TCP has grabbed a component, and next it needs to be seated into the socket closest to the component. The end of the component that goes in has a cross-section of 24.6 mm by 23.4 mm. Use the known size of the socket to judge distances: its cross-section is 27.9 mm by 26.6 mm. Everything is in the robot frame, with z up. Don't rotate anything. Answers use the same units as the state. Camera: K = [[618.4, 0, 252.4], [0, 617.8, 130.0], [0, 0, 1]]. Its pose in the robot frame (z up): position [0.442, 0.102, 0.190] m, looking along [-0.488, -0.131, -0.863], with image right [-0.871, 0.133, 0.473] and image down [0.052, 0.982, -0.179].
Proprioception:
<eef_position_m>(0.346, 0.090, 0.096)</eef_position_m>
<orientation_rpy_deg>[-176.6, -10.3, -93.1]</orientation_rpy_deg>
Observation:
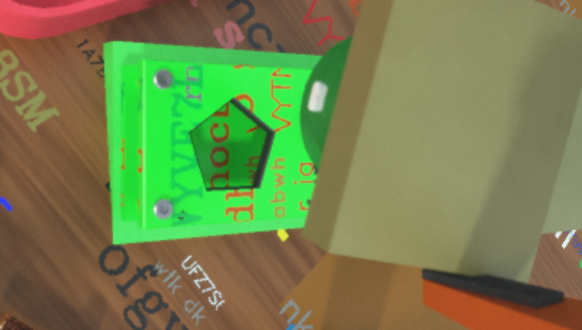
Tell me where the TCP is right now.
(0.346, 0.090, 0.096)
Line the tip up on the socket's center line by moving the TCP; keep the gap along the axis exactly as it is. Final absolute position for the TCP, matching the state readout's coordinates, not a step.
(0.361, 0.101, 0.094)
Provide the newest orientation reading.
[-176.6, -10.3, -93.1]
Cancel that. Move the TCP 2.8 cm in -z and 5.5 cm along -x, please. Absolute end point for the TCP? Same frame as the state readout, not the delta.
(0.291, 0.090, 0.068)
